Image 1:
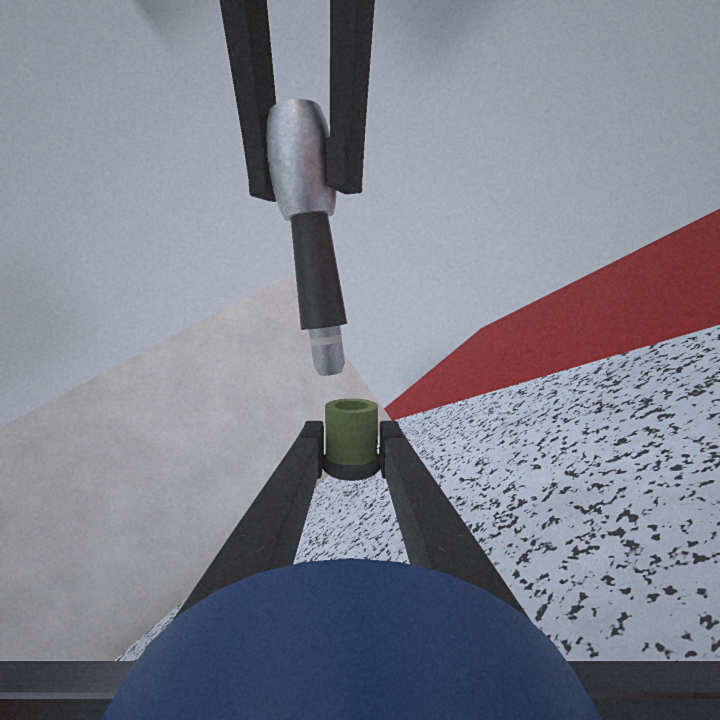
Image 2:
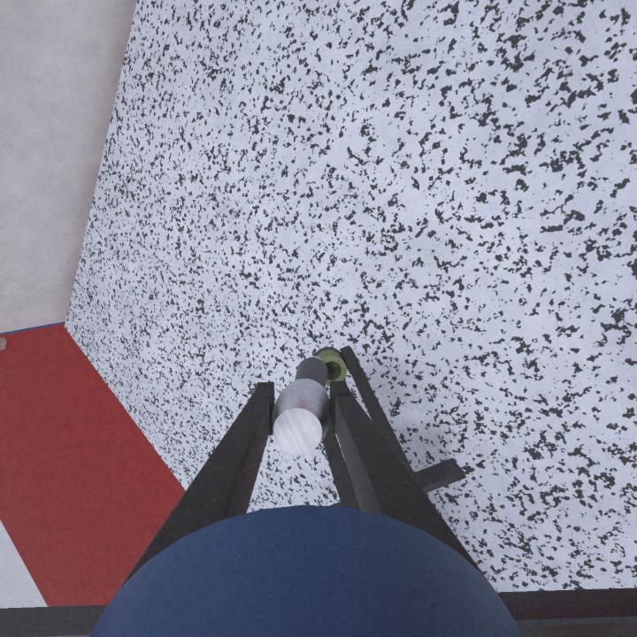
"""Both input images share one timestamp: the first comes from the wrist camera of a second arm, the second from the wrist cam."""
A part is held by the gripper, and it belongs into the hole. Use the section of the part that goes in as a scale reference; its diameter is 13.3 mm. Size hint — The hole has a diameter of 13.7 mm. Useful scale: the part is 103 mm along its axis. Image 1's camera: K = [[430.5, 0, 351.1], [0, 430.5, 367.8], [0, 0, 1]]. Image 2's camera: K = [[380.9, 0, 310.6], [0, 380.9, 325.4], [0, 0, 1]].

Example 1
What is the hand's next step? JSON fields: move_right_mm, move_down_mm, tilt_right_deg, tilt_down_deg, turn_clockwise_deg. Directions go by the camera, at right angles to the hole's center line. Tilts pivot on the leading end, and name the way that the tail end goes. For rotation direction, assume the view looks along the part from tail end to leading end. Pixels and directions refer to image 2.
{"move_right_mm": 12.5, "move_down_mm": 7.5, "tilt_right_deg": 7, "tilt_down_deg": -1, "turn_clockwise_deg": 0}
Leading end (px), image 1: (330,373)
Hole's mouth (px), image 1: (351,405)
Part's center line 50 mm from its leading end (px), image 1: (314,252)
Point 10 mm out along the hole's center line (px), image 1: (351,380)
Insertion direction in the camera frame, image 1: [0.00, 0.98, 0.19]
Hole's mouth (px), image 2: (331,370)
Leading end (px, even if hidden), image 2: (314,364)
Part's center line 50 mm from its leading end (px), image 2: (308,388)
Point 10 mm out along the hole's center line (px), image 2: (333,374)
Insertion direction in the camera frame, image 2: [-0.05, -0.14, 0.99]
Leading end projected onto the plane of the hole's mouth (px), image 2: (313,360)
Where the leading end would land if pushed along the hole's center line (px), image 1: (330,397)
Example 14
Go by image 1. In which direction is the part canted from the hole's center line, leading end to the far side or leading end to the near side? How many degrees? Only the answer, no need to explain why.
Near side, 1°
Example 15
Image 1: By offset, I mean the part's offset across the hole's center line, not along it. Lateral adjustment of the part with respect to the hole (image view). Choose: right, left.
Right
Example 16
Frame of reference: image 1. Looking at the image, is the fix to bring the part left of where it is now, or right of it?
The fix is to bring it right.
